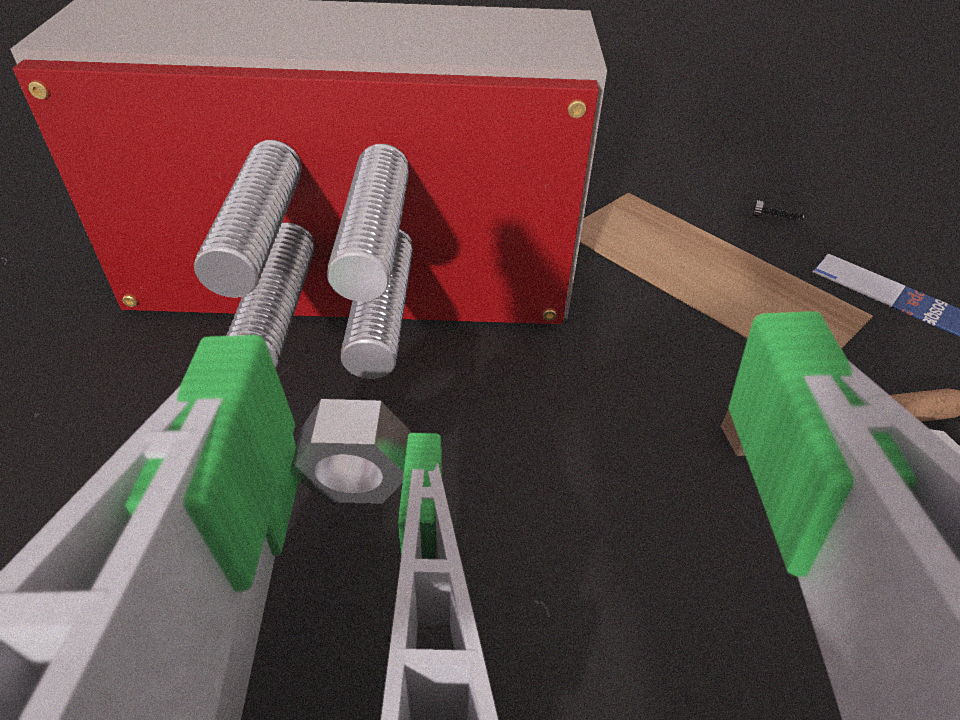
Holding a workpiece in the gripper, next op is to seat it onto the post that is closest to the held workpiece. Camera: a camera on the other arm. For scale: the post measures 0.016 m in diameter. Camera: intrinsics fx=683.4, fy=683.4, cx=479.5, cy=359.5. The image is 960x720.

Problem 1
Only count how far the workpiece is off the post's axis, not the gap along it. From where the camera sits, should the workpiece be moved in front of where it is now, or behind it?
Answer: in front
